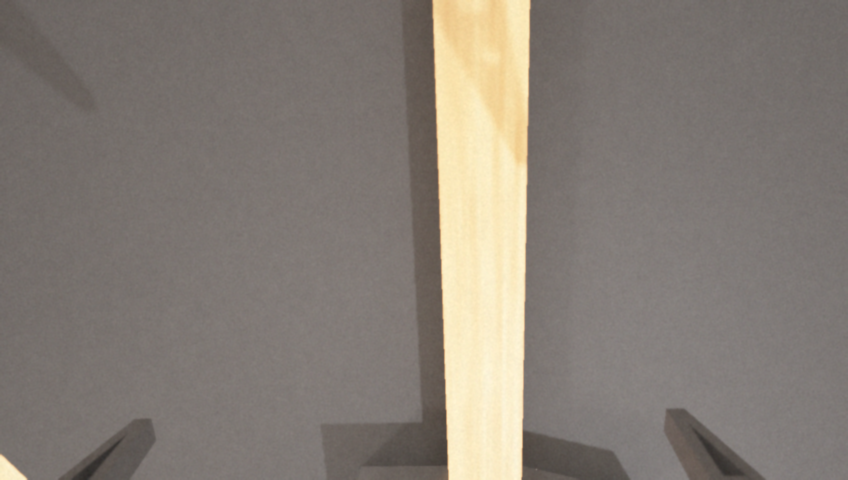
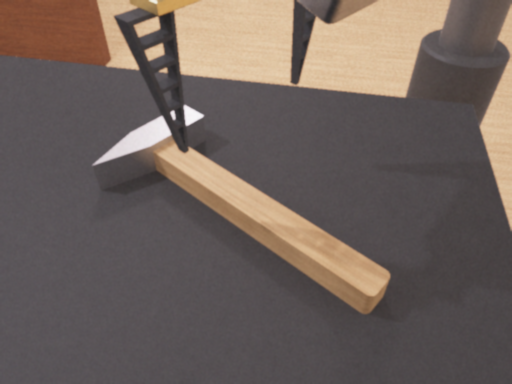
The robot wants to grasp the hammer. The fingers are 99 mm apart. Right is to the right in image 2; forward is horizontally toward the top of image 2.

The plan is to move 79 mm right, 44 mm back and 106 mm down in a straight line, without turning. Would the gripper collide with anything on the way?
Yes
